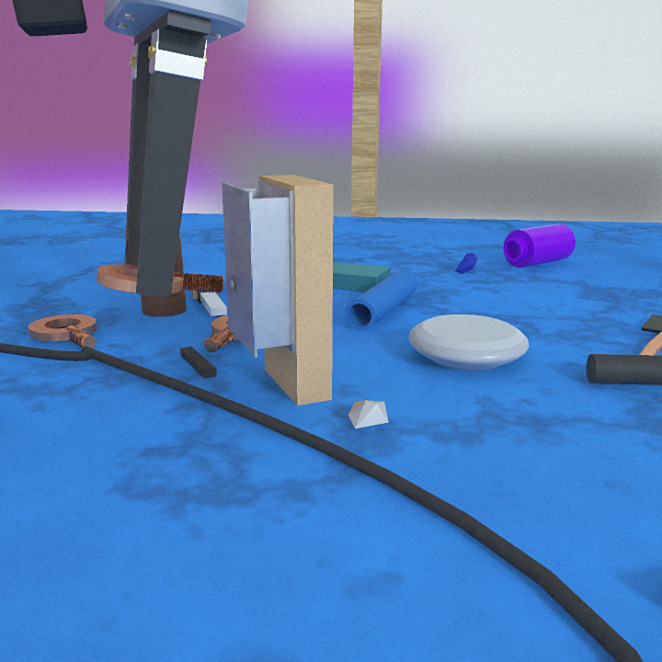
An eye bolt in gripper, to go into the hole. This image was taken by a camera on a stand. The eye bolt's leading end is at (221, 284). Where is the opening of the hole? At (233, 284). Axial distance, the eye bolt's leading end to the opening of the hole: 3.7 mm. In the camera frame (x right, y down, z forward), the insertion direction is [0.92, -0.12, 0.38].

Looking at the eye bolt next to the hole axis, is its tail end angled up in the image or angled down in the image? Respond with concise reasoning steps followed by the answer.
Tip at (221, 284)
50 mm back along its center line: (126, 277)
If it were straight, that would be at (126, 293)
The difference has a component of 15.3 px up in the image
At about 1.96 px/mm, that's 15.3 / 1.96 = 7.8 mm
Its tail end leans asin(7.8 / 50) = 9° that way, so its tip points down in the image
So: Up
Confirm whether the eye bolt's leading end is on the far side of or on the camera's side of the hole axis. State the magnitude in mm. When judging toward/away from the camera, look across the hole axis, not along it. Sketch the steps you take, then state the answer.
Tip at (221, 284), hole at (233, 284)
Gap along the axis ≈ 3.7 mm
Pushed straight in, it lands at (228, 283)
Its miss has a component of 4.8 px away from the camera
Scale that way ≈ 0.46 px/mm
Offset = 4.8 / 0.46 = 10.4 mm
So: Far side, 10.4 mm
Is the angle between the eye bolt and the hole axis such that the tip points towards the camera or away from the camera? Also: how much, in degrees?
Away, 2°
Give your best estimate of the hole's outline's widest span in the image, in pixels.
19 px
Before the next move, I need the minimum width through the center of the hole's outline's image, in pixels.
5 px
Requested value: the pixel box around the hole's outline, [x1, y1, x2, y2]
[230, 275, 236, 294]
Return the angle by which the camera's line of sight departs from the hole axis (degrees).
76°
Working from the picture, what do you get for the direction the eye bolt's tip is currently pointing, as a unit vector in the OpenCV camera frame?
[0.91, 0.04, 0.42]
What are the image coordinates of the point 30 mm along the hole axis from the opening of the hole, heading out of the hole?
(176, 290)
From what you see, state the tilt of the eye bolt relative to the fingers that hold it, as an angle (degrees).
90°
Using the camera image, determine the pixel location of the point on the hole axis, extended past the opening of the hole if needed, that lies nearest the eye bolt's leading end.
(226, 285)
